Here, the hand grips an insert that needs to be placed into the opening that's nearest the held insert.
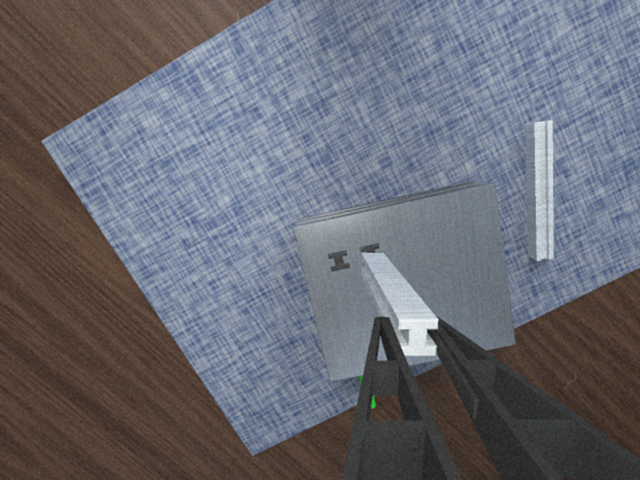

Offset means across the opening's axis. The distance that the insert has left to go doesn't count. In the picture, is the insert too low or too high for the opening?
It's too high in the picture.
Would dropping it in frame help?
Yes
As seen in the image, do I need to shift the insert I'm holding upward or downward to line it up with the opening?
downward
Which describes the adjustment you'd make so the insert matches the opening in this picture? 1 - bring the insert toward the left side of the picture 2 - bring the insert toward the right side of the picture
2
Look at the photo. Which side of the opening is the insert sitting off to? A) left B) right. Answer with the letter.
A
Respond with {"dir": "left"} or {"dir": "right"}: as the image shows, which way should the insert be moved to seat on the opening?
{"dir": "right"}
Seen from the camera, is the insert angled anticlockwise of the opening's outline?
No
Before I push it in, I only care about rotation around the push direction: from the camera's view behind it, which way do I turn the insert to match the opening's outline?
Counterclockwise
